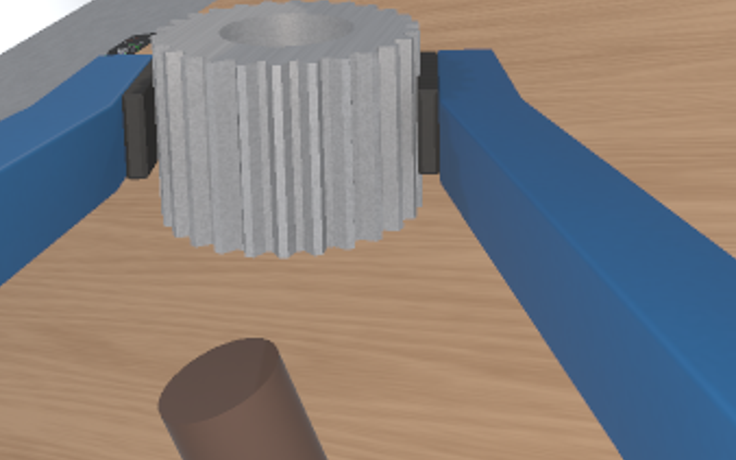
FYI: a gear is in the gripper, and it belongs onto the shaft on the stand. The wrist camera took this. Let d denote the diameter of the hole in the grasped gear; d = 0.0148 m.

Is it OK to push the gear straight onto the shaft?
No. Swing the gear's back end 19.6° left, pivoting on its leading end. Shift the gear 14.9 mm left and 9.1 mm closer to the camera. Then slide it straight on.
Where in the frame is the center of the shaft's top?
(218, 379)
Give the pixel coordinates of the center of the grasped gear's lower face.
(293, 203)
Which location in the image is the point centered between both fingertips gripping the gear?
(296, 90)
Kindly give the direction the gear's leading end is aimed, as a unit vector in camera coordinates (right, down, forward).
[0.01, 0.98, 0.19]
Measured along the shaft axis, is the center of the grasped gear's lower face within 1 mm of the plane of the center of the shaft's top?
No
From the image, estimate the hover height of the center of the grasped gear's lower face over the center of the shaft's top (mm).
10.4
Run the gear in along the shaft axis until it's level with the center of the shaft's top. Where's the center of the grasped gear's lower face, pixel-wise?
(326, 279)
